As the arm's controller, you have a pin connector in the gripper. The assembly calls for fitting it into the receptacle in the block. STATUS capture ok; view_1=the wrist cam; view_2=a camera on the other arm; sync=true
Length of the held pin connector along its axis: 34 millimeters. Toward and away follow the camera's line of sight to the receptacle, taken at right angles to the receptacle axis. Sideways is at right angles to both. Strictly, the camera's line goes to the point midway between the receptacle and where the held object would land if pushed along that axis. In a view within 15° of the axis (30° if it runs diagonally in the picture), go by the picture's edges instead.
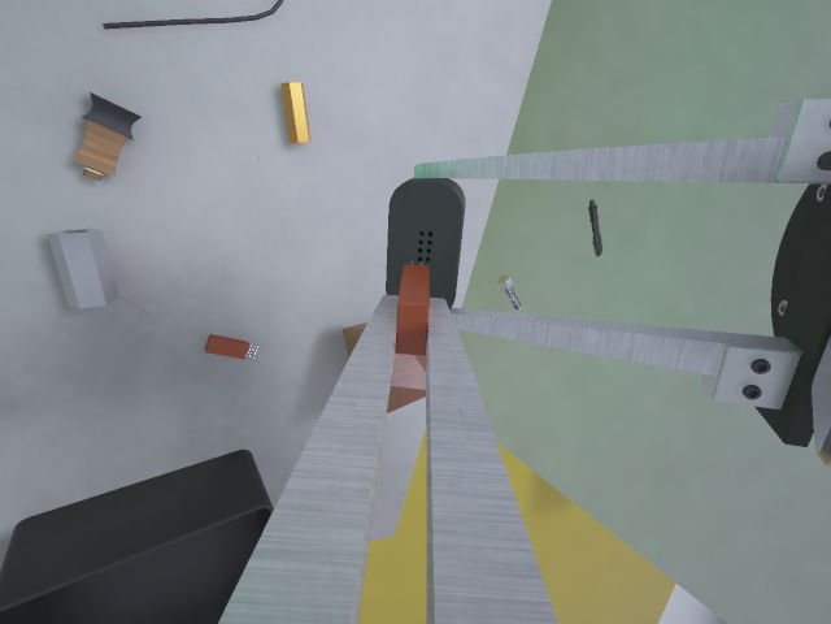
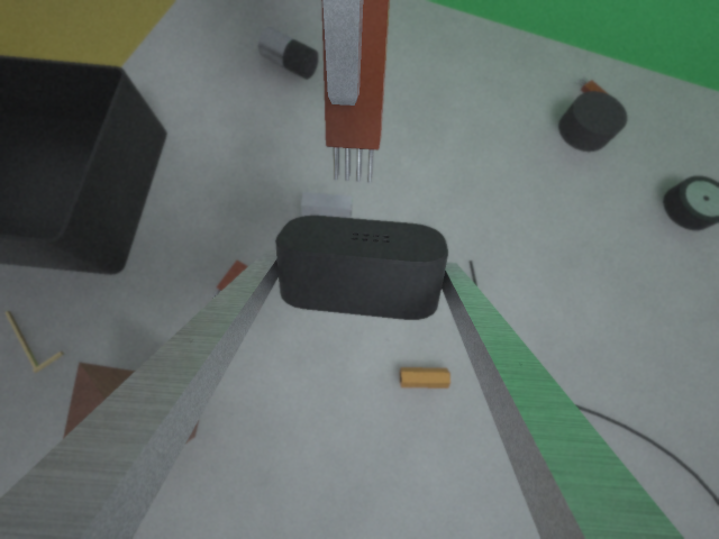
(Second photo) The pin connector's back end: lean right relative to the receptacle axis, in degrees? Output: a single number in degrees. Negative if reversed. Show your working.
Tip at [353, 178]
10 mm back along its center line: [354, 133]
If it were straight, that would be at [355, 132]
The difference has a component of 0.6 px left
At about 4.73 px/mm, that's 0.6 / 4.73 = 0.1 mm
Its back end leans asin(0.1 / 10) = 1° that way, so its tip points right
Answer: -1
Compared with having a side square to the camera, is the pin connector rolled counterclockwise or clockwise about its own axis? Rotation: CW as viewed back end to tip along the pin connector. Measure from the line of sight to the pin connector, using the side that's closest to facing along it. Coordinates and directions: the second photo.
Clockwise
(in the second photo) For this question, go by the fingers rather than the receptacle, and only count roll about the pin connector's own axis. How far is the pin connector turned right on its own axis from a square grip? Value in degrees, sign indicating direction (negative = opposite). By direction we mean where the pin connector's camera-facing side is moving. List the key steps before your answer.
Across its tip, its midline runs from [335, 177] to [371, 179]
Square in the fingers, that would run from [335, 177] to [371, 179]
So it's rolled about 0°
Answer: 0
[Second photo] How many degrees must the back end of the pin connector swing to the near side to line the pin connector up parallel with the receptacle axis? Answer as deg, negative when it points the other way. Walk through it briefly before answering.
Tip at [353, 178]
10 mm back along its center line: [354, 133]
If it were straight, that would be at [355, 132]
The difference has a component of 1.0 px to the near side
At about 0.99 px/mm, that's 1.0 / 0.99 = 1.0 mm
Its back end leans asin(1.0 / 10) = 6° that way, so its tip points to the far side
Answer: -6
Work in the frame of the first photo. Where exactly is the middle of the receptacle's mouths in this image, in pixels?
[424, 246]
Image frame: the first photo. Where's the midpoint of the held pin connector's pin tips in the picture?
[415, 276]
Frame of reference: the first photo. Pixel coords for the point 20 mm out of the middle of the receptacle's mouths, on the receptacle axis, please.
[416, 265]
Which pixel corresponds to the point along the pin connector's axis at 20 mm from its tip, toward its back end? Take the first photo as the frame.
[413, 304]
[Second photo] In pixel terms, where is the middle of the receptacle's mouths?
[370, 237]
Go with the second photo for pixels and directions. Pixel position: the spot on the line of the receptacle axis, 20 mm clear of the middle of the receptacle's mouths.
[376, 154]
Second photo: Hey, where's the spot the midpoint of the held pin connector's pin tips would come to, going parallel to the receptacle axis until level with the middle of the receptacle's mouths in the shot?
[351, 234]
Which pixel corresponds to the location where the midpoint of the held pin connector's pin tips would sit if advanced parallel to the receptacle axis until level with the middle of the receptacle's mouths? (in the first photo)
[421, 262]
